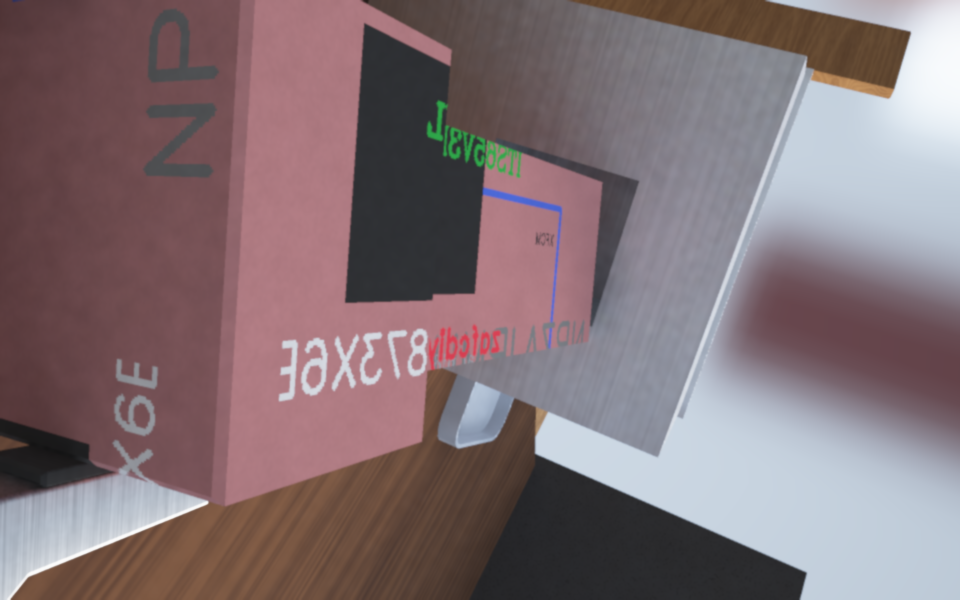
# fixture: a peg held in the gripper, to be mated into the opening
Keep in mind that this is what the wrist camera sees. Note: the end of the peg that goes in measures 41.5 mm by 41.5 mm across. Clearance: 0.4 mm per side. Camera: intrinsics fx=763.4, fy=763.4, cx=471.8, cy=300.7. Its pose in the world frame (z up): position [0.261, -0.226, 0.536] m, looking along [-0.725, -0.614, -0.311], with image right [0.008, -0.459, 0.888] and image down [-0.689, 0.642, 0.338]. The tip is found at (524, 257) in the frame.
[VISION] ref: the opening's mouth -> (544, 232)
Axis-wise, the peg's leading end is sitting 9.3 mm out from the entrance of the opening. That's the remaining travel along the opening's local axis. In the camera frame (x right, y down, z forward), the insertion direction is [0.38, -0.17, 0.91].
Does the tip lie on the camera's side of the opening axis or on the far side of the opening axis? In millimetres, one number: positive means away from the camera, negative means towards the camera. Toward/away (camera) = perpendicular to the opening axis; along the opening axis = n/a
4.4
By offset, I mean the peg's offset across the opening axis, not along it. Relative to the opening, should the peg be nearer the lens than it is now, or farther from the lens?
Nearer
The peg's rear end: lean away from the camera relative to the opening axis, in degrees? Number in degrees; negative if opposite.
3
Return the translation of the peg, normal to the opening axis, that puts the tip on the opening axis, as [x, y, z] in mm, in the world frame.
[5.5, -3.6, 0.7]
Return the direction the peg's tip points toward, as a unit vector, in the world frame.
[-0.62, -0.77, 0.15]
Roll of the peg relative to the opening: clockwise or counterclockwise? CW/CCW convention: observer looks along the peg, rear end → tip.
counterclockwise
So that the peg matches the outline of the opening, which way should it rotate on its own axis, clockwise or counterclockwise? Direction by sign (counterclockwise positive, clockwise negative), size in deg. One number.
-15
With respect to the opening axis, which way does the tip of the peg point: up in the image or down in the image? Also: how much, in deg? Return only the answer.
down, 10°
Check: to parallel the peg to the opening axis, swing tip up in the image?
yes
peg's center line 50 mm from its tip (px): (428, 249)
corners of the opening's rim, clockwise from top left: (496, 137), (639, 181), (591, 326), (459, 277)
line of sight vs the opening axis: 18°
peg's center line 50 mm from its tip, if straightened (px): (450, 284)
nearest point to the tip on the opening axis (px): (533, 235)
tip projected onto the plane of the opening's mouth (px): (535, 253)
